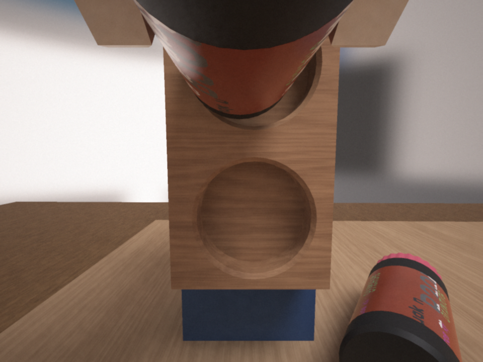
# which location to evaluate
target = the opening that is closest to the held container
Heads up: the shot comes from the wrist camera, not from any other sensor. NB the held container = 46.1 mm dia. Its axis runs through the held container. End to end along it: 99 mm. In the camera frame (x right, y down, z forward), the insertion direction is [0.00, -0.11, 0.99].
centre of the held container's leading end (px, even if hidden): [239, 65]
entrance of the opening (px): [255, 61]
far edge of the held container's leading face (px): [242, 14]
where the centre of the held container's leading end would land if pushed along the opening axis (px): [239, 67]
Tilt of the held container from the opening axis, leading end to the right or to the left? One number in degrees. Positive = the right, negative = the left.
-1
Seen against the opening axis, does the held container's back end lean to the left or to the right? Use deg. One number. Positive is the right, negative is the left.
+1
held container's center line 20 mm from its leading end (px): [240, 44]
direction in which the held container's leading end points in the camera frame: [-0.02, -0.09, 1.00]
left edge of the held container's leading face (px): [190, 62]
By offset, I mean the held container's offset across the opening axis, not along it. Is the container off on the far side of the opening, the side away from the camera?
No
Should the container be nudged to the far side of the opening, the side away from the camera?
Yes
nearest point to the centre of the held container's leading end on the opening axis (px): [255, 60]
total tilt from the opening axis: 2 degrees
